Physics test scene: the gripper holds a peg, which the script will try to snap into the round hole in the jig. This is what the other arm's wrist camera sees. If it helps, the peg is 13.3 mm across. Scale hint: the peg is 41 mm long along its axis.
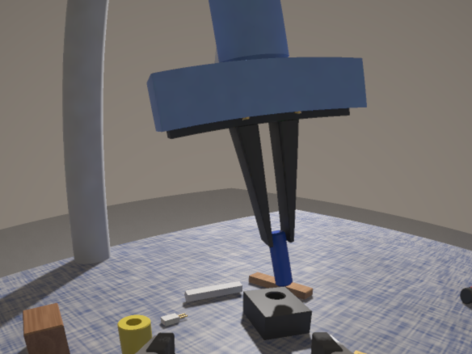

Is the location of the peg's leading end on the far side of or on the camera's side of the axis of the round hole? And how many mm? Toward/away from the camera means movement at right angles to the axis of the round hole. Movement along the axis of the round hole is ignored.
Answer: Camera's side, 7 mm

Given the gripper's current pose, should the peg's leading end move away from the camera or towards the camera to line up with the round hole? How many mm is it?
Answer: Away, 7 mm

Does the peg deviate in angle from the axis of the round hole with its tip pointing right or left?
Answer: Right

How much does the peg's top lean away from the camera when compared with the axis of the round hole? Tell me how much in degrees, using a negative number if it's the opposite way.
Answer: 2

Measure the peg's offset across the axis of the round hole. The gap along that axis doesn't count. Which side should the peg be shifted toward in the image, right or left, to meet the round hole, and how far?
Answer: Left, 6 mm

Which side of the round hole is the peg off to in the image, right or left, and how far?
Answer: Right, 6 mm

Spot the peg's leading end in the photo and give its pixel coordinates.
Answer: (284, 284)

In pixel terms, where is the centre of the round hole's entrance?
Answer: (275, 295)

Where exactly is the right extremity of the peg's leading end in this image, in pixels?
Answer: (291, 283)

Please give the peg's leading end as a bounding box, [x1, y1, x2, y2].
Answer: [277, 282, 291, 286]

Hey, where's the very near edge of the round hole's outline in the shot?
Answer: (275, 299)

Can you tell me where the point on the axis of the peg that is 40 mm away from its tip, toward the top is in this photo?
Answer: (275, 232)

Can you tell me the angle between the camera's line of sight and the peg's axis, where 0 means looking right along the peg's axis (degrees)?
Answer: 71°

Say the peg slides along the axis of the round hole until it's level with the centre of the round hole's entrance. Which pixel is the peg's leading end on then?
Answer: (283, 299)

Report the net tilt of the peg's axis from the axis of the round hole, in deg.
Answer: 12°
